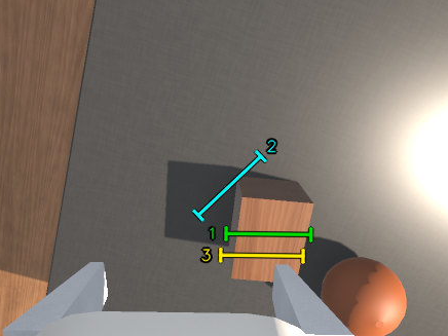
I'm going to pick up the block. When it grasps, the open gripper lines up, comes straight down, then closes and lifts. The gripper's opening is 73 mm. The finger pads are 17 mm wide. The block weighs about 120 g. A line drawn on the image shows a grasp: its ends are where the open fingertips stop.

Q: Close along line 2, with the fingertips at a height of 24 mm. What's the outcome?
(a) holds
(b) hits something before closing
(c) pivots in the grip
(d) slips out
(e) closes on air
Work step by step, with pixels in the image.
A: Open fingertips: (198, 215) and (260, 156)
Way in: clear.
The fingers overlap it by 28 mm from their tips.
They meet a corner or a slope.
That's too steep for friction to hold.
Answer: d
